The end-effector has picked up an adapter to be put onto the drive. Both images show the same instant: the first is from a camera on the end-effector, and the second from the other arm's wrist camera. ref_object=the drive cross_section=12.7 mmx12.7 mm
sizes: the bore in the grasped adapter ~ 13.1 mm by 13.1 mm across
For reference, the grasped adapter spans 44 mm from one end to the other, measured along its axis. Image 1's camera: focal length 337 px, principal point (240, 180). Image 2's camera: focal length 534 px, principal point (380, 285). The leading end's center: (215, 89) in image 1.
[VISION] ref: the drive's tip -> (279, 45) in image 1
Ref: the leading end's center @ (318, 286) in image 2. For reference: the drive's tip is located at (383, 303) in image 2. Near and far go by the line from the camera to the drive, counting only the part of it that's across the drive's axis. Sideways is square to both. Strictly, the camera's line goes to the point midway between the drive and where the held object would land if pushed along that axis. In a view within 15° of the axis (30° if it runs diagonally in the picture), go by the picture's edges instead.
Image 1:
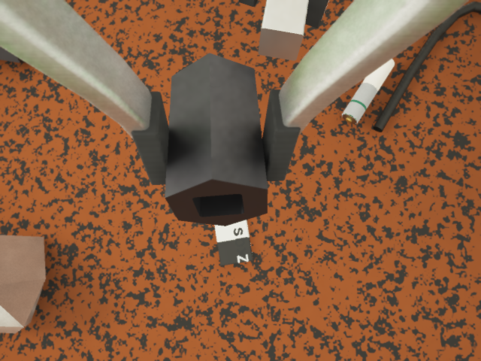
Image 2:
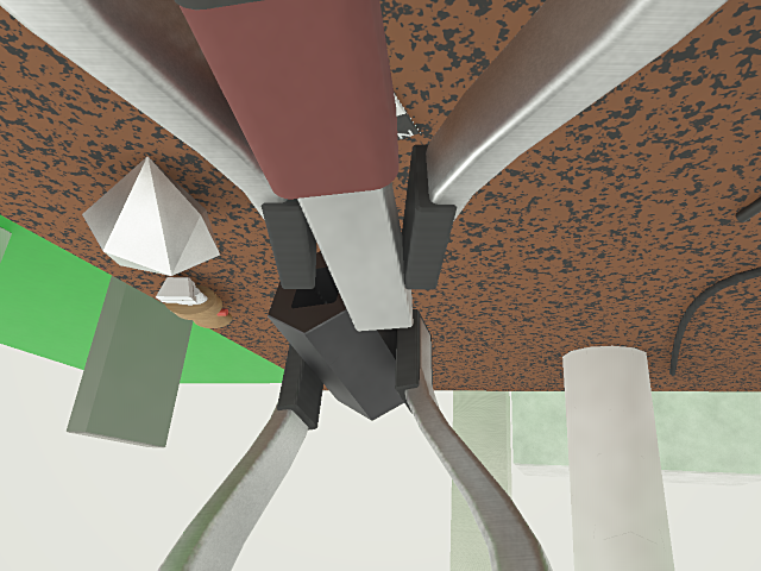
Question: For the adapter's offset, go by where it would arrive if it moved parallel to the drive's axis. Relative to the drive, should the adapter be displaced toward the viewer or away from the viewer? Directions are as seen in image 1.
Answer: Toward the viewer
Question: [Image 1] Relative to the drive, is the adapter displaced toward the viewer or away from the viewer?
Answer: Away from the viewer
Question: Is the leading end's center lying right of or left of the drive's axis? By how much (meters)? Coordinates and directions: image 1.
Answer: 0.017 m left
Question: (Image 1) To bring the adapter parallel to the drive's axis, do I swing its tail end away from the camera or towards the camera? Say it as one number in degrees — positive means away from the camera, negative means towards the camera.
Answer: 15
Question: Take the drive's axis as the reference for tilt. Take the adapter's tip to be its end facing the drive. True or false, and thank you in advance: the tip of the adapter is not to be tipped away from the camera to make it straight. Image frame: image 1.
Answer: True
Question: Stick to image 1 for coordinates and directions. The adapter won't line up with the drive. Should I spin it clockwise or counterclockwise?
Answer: Spin it 6° clockwise.
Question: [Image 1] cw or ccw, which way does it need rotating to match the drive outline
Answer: cw
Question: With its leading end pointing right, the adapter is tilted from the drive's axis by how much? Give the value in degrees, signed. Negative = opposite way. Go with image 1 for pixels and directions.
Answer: -12
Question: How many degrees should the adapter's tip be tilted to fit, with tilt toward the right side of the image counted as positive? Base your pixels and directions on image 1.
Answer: 12°
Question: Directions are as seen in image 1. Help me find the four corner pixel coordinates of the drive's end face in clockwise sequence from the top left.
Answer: (261, 27), (303, 34), (295, 61), (257, 54)
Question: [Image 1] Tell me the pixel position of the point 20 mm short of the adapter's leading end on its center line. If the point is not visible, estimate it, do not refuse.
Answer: (217, 136)
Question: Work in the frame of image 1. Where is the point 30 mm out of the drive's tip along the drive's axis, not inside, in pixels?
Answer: (264, 133)
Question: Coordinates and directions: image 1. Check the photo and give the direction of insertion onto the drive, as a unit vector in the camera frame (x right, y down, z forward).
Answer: [0.18, -0.95, 0.26]
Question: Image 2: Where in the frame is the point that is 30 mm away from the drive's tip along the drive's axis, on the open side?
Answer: (399, 353)
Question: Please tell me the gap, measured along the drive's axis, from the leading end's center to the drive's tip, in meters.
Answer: 0.012
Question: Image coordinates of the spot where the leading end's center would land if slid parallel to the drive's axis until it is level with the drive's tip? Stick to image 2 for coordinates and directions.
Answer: (306, 262)
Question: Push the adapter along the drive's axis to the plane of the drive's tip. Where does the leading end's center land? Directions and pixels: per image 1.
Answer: (222, 59)
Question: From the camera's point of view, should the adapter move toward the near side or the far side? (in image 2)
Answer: Toward the near side.
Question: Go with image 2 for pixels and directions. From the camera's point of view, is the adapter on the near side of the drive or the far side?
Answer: The far side.
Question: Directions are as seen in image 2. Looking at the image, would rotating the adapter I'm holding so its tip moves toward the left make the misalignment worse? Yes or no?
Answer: Yes
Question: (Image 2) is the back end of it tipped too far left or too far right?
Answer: right
